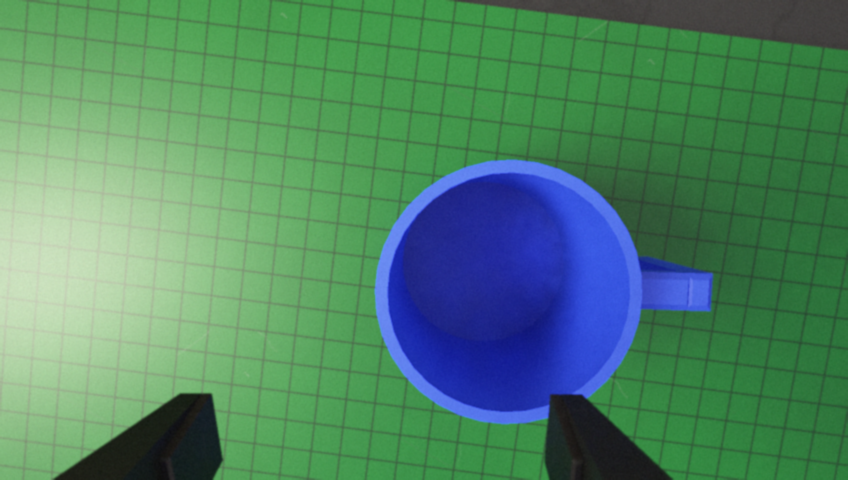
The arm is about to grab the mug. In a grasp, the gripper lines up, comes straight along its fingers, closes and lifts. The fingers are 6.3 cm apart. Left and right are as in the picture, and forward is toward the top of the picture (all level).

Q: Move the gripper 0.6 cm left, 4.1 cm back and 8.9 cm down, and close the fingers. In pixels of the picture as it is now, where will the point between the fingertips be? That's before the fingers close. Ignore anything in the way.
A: (389, 434)

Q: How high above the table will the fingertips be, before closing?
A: 5.4 cm

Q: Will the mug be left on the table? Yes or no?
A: Yes

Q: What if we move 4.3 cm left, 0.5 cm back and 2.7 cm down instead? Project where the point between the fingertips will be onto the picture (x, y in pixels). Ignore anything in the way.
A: (216, 400)

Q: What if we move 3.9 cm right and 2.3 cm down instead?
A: (558, 386)

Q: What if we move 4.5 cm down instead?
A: (397, 358)

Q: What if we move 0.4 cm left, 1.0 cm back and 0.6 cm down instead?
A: (363, 463)
